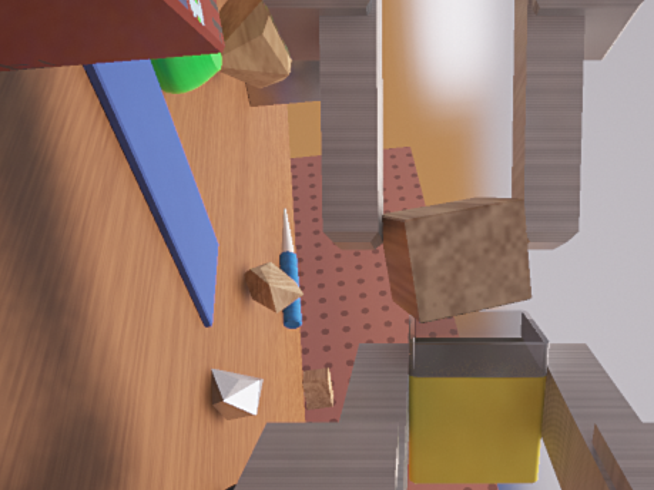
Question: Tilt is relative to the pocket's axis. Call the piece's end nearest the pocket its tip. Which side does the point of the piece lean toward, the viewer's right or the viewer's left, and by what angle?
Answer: The viewer's right, 8.6°
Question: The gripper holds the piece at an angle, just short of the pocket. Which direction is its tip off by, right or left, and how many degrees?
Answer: Right, 8.6 degrees
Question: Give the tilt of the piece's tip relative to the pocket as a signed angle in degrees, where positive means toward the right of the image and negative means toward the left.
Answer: +8.6°
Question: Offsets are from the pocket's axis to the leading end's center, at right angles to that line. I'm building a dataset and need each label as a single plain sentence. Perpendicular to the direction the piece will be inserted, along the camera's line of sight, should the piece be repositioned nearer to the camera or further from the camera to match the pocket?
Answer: It should be repositioned nearer to the camera.
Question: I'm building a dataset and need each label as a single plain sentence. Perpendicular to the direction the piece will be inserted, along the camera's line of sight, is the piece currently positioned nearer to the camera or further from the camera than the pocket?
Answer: It is positioned further from the camera.
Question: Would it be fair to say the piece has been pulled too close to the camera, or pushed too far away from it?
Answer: pushed
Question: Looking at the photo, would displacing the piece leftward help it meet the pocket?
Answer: No
